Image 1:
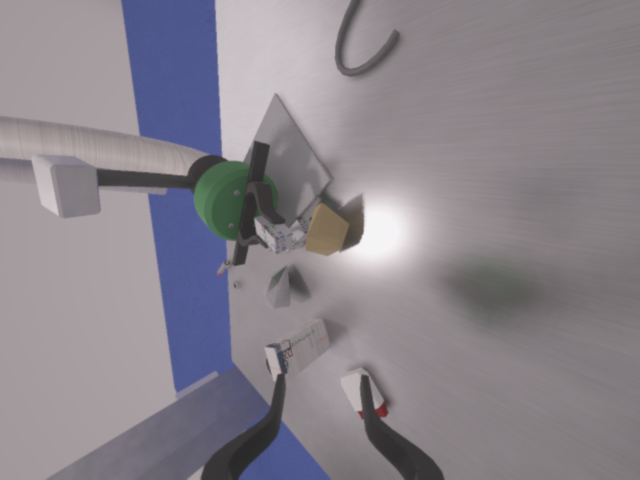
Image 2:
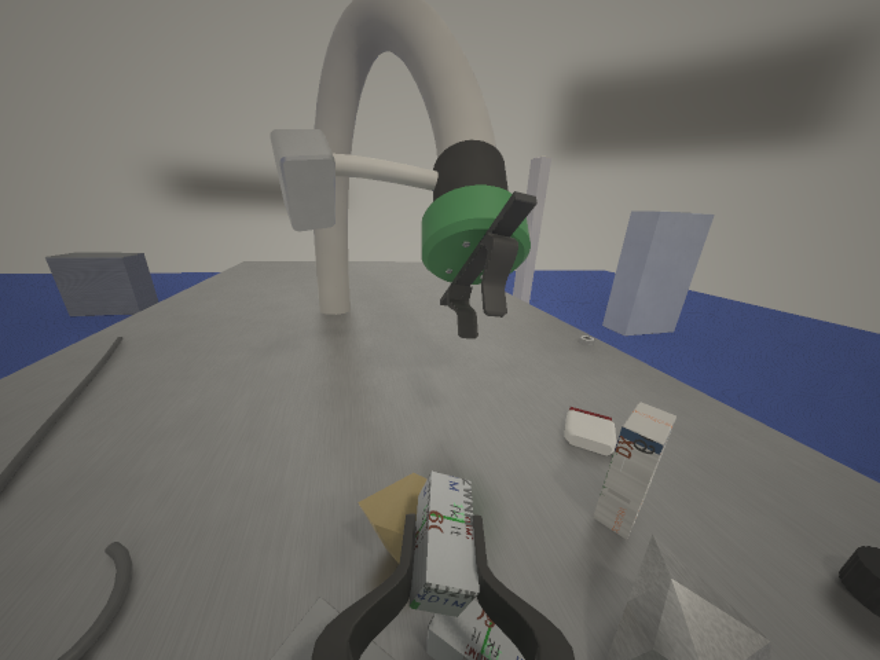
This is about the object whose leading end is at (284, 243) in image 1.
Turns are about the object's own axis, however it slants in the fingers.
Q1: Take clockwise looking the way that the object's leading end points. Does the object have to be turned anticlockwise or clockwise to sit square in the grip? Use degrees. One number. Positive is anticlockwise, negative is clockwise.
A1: 20

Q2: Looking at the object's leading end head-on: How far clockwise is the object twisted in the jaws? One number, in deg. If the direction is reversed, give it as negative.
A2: -20

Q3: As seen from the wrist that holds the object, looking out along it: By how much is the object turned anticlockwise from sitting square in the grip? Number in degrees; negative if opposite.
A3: -20

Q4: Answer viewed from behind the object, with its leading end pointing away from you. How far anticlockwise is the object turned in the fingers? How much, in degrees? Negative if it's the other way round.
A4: -20
